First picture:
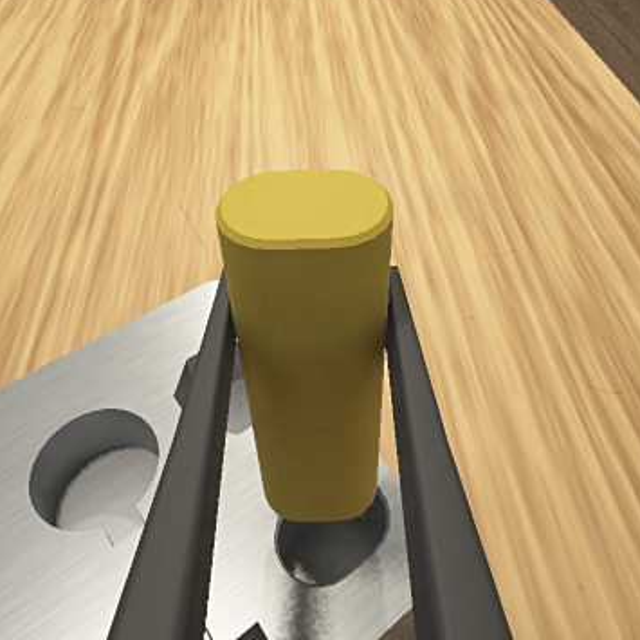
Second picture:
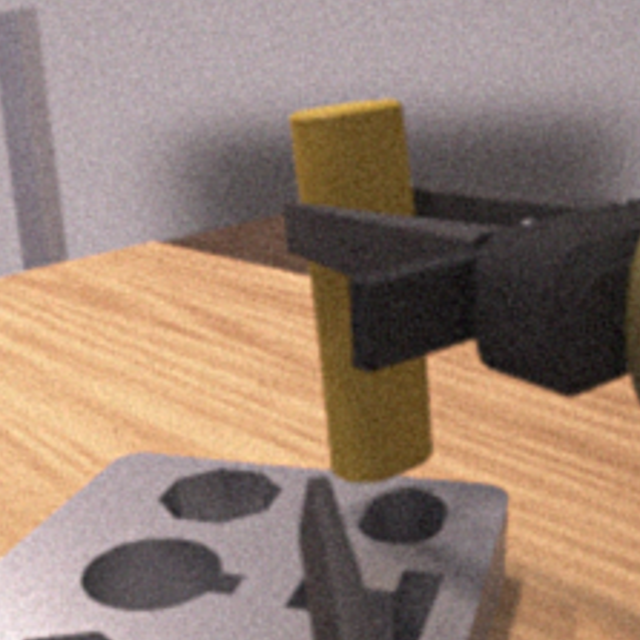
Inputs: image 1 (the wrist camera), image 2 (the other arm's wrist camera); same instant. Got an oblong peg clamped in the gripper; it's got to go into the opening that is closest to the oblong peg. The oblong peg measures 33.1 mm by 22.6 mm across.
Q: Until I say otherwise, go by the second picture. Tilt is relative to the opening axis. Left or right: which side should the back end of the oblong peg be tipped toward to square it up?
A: Right
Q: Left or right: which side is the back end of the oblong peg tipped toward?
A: Left
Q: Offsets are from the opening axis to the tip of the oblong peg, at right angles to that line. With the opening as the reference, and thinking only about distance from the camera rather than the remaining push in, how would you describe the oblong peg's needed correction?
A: Closer to the camera
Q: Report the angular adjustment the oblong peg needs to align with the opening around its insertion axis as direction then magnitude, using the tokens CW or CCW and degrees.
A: CCW 36
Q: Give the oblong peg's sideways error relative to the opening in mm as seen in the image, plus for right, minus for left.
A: -6.4 mm
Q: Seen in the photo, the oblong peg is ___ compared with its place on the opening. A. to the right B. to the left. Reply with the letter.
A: B
